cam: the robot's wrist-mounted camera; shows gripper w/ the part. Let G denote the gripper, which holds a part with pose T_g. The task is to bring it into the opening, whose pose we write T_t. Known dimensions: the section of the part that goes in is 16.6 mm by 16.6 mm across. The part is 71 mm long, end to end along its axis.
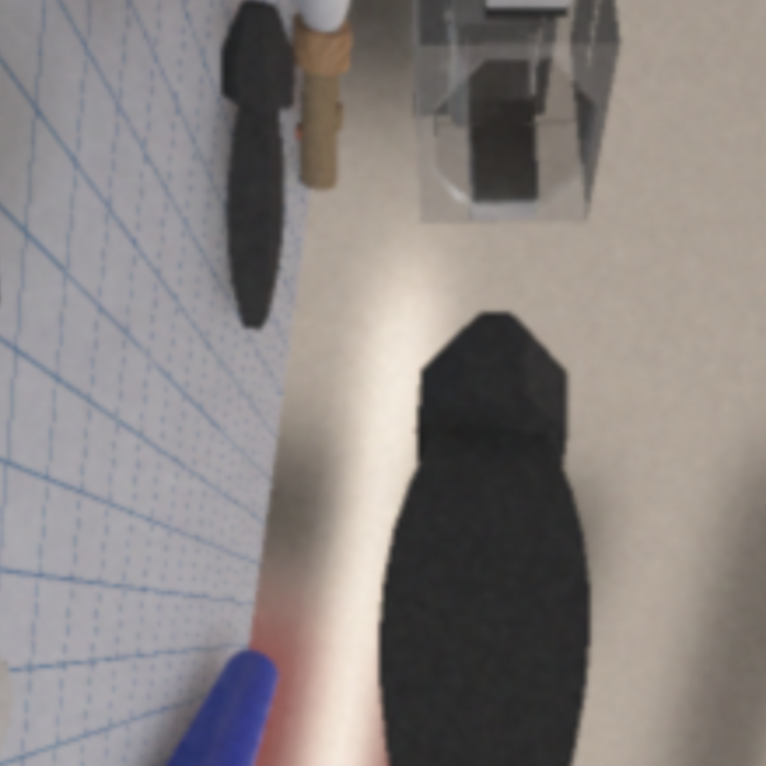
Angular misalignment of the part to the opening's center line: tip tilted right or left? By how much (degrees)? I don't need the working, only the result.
4° right
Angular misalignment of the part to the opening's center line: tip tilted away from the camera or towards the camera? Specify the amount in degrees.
9° away
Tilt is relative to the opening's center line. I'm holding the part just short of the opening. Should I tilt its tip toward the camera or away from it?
Toward the camera.
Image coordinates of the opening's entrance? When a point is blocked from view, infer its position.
(511,141)
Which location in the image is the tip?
(495,340)
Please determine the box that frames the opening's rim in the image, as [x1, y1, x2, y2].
[436, 62, 589, 209]
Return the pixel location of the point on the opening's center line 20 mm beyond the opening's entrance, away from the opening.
(520,269)
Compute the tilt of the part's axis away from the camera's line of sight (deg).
39
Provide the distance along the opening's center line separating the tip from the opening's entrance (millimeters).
30.0
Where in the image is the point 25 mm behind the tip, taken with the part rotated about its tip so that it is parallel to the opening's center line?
(506,524)
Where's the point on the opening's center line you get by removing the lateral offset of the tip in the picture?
(525,337)
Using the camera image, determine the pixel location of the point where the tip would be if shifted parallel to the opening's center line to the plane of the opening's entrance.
(482,144)
